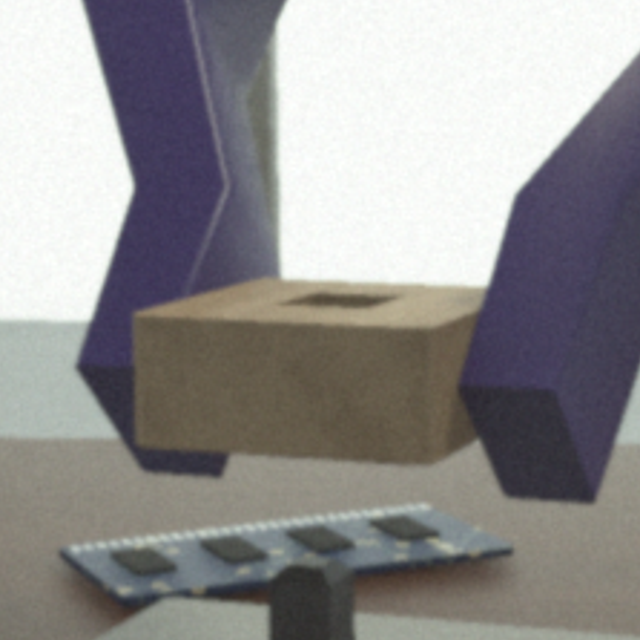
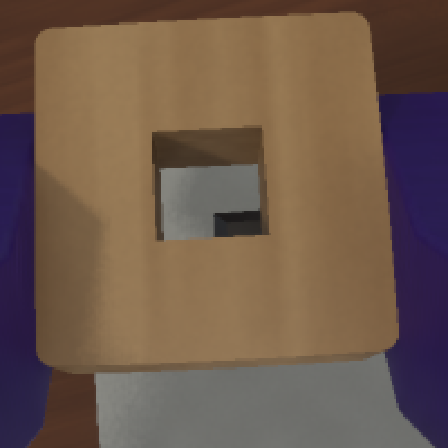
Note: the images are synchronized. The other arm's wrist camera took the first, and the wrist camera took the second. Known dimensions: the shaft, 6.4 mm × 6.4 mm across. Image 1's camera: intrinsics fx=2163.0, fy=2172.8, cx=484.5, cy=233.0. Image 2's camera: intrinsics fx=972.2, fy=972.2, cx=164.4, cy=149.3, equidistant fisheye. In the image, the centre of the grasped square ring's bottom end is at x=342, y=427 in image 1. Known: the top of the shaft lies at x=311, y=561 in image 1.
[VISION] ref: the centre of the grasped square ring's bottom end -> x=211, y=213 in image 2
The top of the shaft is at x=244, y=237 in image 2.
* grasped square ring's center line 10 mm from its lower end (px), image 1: x=341, y=323
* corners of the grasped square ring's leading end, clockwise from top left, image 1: x=130, y=447, x=268, y=394, x=537, y=409, x=432, y=467
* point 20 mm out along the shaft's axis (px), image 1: x=307, y=355
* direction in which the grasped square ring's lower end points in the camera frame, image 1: [0.01, 1.00, 0.10]
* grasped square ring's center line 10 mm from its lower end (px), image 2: x=210, y=188
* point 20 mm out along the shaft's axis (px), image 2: x=249, y=194
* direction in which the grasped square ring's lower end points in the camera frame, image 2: [0.06, 0.28, 0.96]
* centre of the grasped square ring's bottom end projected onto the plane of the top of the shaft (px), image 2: x=212, y=239
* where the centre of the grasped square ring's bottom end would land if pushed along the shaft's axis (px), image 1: x=344, y=563
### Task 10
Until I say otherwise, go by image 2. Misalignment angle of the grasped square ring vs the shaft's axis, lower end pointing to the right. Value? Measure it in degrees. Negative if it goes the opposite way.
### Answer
0
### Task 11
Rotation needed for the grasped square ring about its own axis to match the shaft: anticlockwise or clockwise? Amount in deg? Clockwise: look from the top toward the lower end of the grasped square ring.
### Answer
anticlockwise, 2°
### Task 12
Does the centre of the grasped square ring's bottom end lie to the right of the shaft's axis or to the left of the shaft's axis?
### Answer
left
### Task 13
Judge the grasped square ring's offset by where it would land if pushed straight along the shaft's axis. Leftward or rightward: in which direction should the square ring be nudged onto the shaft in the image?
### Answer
Rightward
